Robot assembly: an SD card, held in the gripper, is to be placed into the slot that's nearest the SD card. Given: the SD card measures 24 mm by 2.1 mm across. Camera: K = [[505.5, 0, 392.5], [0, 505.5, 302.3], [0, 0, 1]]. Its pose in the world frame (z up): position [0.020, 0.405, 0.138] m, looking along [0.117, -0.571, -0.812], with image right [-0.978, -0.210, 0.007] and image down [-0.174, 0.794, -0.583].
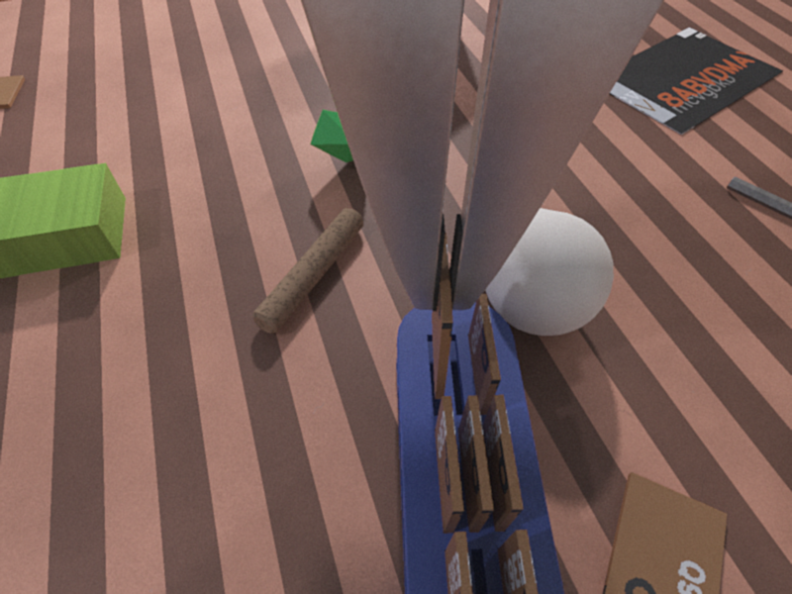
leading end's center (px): (437, 356)
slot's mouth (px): (434, 373)
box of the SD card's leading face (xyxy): [431, 317, 443, 399]
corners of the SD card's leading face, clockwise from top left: (431, 317), (439, 317), (443, 399), (435, 399)
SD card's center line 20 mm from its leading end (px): (441, 309)
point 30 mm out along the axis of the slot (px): (444, 309)

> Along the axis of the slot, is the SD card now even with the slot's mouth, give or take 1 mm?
no
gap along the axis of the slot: 9.2 mm
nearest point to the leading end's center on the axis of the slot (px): (437, 355)
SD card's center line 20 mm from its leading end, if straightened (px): (444, 311)
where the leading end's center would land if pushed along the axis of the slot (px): (434, 373)

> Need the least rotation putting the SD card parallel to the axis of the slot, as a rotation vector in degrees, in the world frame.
[-1, -2, 0]

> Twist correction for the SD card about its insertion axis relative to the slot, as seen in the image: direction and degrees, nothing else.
counterclockwise 2°

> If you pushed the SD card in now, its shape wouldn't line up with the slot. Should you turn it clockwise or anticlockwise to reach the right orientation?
Turn it anticlockwise.

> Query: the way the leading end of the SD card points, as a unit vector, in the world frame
[-0.04, 0.02, -1.00]

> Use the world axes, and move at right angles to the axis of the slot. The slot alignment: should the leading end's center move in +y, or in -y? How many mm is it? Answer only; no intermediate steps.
0.1 mm -y

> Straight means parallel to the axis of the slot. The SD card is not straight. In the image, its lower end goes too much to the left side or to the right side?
right

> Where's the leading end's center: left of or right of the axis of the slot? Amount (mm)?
0.0 mm

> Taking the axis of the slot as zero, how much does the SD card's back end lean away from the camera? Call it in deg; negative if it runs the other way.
1

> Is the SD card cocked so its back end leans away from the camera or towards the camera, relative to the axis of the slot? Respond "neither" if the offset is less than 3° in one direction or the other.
neither

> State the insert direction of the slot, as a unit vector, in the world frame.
[0.00, 0.00, -1.00]
